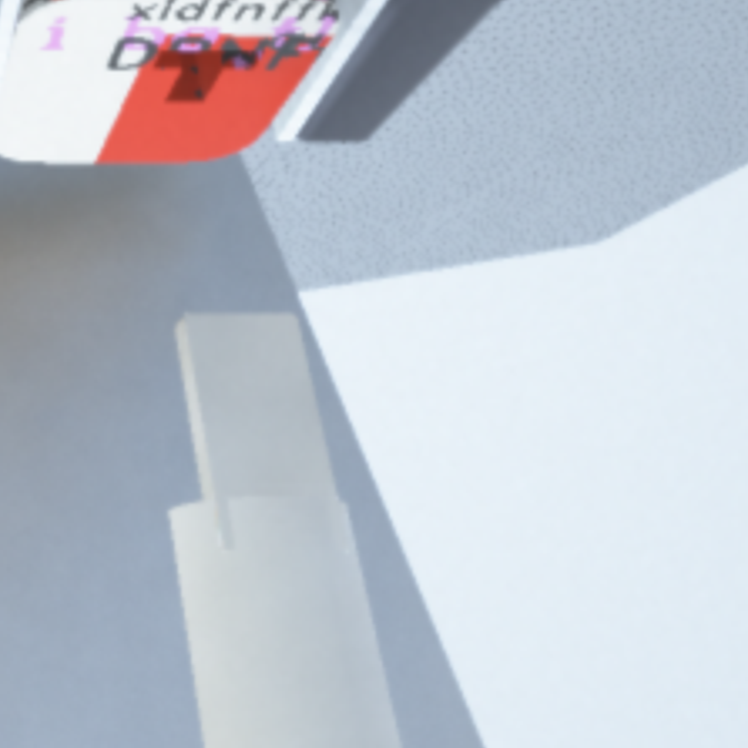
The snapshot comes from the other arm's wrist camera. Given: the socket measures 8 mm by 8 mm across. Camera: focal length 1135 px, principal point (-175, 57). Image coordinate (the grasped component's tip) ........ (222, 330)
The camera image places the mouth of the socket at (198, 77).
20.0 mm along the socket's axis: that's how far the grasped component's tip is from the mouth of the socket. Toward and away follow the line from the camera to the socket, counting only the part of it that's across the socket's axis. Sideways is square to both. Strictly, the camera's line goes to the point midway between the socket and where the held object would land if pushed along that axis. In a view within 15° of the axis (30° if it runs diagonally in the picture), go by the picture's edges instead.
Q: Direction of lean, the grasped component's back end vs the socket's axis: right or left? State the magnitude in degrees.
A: 0.0°

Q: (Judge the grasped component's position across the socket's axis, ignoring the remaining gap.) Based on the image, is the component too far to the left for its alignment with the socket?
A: Yes

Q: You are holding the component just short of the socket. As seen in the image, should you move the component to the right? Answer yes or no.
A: Yes

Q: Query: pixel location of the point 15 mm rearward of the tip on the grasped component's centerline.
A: (266, 560)

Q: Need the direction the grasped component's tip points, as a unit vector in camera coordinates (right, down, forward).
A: [0.00, -0.85, 0.52]

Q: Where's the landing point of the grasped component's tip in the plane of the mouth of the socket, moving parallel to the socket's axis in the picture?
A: (176, 85)

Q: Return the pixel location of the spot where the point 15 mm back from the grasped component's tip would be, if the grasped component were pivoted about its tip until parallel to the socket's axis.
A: (266, 560)

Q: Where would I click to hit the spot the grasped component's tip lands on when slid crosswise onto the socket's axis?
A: (247, 324)
